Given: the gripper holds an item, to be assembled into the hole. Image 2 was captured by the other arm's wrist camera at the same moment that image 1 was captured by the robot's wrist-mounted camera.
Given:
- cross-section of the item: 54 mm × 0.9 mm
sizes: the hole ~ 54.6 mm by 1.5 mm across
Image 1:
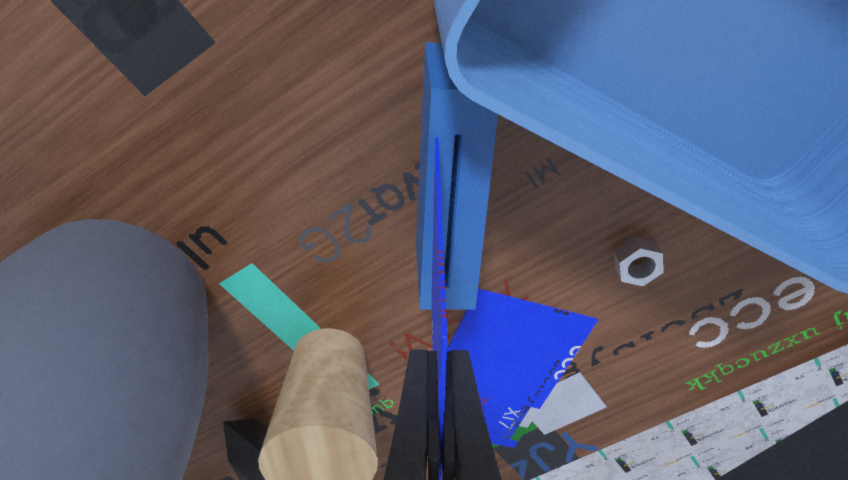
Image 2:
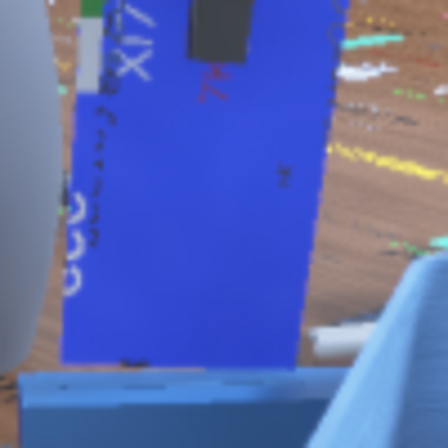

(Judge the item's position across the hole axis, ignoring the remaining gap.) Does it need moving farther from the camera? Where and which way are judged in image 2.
No.
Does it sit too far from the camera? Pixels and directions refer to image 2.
Yes.
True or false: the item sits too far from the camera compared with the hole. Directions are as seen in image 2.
True
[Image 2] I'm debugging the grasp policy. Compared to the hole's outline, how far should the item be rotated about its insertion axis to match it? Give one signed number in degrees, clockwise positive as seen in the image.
1.7°
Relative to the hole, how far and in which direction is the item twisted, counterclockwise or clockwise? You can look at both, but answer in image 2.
It's twisted 1.7° counterclockwise.
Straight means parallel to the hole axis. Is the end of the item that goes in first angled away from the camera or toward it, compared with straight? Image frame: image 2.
toward
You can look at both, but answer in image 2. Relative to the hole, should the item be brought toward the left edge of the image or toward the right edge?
It should be brought toward the right edge.
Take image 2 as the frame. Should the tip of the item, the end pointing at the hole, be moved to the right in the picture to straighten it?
Yes
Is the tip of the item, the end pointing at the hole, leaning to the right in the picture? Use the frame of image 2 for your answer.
No
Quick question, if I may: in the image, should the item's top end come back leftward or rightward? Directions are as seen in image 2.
It should come back 2.9° leftward.
